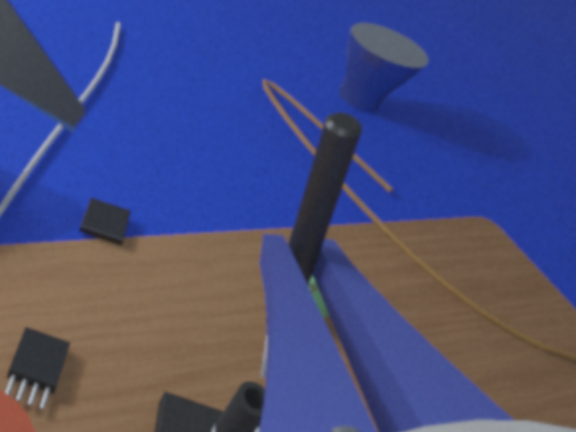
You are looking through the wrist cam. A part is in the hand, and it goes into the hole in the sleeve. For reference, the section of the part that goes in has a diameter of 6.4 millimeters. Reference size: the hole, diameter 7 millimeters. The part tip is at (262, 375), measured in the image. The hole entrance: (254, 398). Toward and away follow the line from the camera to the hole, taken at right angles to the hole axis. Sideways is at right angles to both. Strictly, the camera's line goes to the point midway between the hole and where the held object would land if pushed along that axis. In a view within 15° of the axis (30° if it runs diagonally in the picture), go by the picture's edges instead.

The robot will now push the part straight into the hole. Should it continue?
No. Tilt the part's rear end 8 degrees right and 9 degrees away from the camera, pivoting on its leading end. Move the part 2 mm right. Then push it straight in.
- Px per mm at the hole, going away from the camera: 2.6
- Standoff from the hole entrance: 12 mm
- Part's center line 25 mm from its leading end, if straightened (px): (293, 329)
